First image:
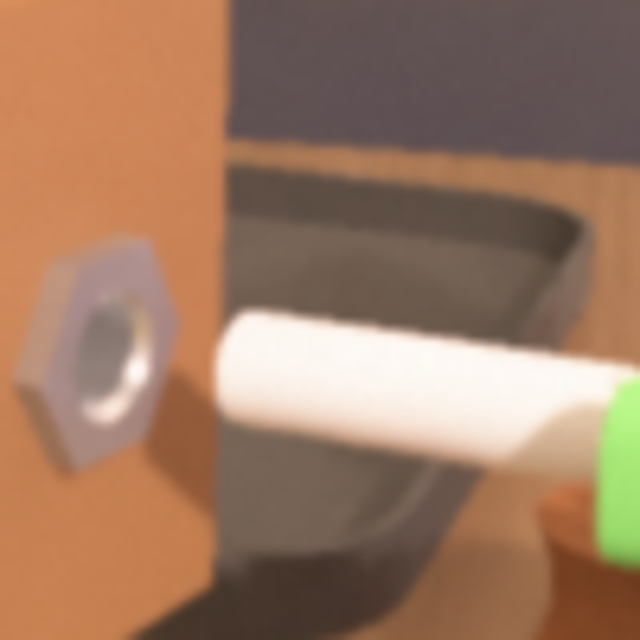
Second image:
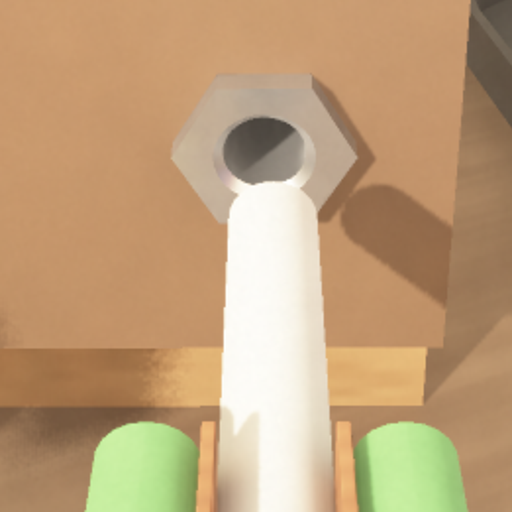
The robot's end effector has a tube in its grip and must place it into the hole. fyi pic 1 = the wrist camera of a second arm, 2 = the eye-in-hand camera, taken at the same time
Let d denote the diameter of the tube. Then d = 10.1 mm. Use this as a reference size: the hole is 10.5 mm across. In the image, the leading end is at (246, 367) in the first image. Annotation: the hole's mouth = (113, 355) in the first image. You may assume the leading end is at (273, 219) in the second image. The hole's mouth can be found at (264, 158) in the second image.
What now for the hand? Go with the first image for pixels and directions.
Swing the tube's rear end 3° down in the image, pivoting on its leading end. Move the tube 1.6 mm down in the image. Then push it straight in.
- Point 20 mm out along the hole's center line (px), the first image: (296, 398)
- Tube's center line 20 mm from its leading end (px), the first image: (441, 399)
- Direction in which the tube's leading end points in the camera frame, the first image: [-0.80, -0.13, 0.58]
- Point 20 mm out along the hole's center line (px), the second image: (265, 263)
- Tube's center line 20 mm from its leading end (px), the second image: (274, 333)
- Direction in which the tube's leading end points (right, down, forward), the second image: [0.00, -0.39, 0.92]
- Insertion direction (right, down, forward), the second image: [-0.01, -0.45, 0.89]
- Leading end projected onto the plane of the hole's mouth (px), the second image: (271, 148)
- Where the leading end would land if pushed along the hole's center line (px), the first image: (119, 338)
